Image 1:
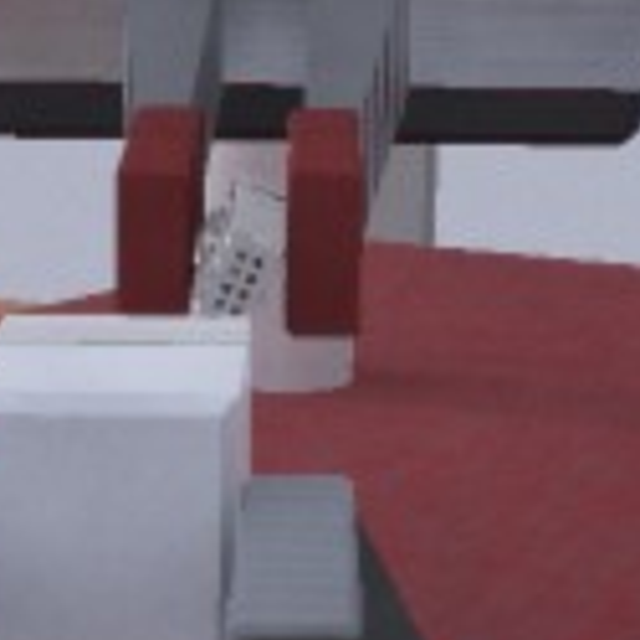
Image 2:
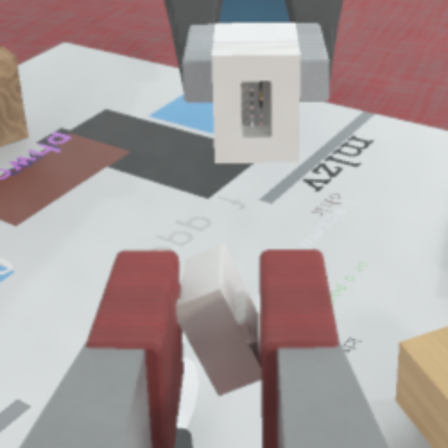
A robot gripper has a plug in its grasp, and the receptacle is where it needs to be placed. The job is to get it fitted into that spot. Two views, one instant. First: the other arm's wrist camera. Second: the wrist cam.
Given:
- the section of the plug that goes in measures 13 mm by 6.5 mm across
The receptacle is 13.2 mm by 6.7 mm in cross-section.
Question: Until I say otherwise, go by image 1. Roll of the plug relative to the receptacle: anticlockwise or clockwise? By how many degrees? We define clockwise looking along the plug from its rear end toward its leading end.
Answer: 24 deg anticlockwise
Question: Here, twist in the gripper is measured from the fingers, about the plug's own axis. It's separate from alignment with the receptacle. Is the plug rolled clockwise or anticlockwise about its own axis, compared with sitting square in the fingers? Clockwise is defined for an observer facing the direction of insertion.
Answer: Anticlockwise
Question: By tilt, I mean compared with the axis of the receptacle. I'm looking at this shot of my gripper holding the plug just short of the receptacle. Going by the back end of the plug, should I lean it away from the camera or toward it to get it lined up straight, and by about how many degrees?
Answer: Away from the camera, 8°
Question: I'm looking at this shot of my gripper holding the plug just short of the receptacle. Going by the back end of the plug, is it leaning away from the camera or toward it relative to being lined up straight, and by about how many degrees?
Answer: Toward the camera, 8°
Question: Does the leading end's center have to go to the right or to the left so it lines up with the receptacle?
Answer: Left
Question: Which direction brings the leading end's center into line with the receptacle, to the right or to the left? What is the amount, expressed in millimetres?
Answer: 5.5 mm left
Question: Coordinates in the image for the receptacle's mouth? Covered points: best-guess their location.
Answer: [127, 477]
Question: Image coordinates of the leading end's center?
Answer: [235, 291]
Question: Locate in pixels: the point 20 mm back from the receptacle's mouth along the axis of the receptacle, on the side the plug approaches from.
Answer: [148, 409]
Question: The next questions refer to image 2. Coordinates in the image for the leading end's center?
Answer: [222, 287]
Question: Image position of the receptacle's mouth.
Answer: [256, 110]
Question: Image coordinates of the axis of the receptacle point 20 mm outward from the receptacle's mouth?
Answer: [257, 148]
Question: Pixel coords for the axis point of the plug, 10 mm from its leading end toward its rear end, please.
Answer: [220, 316]
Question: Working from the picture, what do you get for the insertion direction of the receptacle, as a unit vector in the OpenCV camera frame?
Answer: [-0.02, -0.37, 0.93]
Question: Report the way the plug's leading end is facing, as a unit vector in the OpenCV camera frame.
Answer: [-0.02, -0.23, 0.97]
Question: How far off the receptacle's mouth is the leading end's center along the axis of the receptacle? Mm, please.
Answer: 69.9 mm
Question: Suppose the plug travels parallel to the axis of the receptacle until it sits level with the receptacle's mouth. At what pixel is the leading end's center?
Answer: [230, 110]
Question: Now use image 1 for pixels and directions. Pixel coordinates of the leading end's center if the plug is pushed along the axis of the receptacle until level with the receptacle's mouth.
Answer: [201, 478]
